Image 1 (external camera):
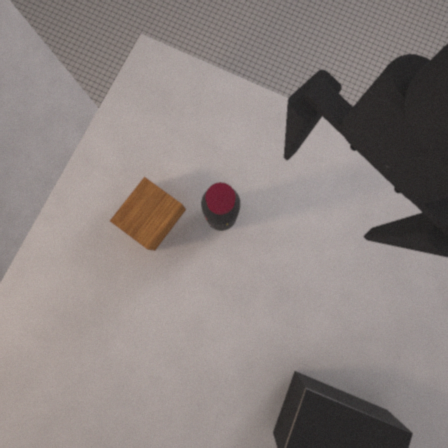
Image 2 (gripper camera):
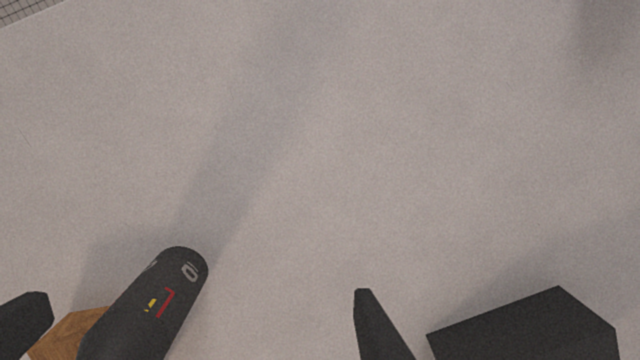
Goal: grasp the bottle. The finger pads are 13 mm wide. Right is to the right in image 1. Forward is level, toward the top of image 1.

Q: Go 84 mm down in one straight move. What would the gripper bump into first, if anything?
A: Nothing
